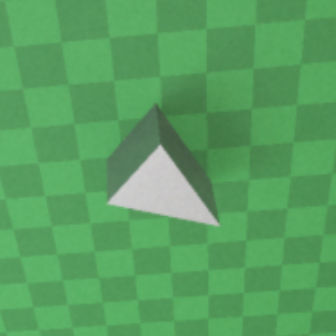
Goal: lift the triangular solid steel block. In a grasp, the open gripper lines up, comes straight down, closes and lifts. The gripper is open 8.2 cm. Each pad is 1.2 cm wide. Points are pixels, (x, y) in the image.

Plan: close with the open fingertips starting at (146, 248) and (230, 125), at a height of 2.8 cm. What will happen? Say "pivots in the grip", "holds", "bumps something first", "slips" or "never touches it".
holds
